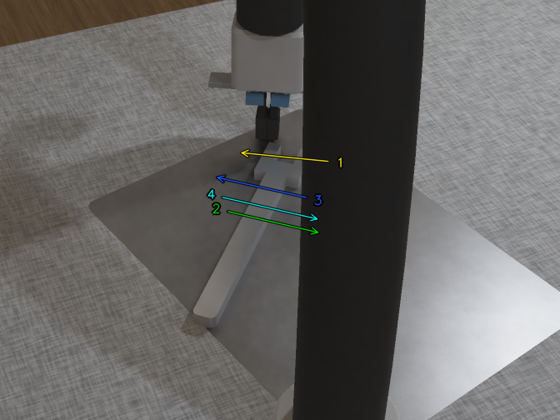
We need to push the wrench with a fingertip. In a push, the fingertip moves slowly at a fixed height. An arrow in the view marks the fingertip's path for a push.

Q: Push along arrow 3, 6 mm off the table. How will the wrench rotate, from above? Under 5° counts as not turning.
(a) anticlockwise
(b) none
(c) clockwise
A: a
